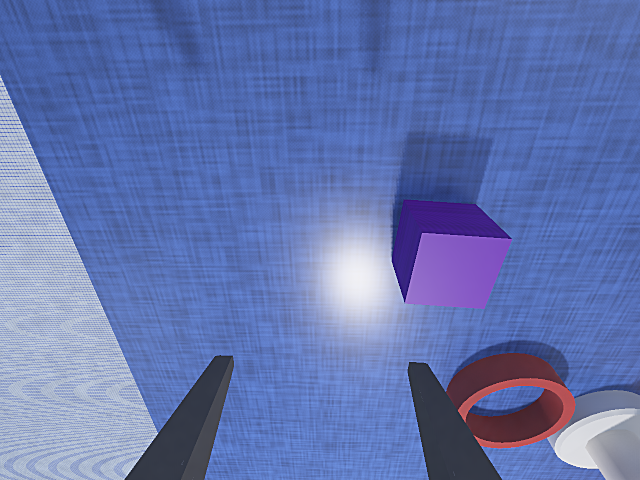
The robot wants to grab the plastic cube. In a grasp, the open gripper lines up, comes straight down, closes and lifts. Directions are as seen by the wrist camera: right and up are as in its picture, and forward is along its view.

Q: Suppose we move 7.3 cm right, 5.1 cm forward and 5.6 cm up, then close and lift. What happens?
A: It's held firmly, and lifts cleanly.

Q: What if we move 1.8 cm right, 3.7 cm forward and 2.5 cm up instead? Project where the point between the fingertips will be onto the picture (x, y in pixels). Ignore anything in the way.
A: (356, 284)

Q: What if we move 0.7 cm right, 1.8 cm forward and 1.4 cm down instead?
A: (336, 378)

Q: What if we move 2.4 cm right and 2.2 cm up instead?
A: (384, 304)

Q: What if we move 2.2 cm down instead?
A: (320, 421)
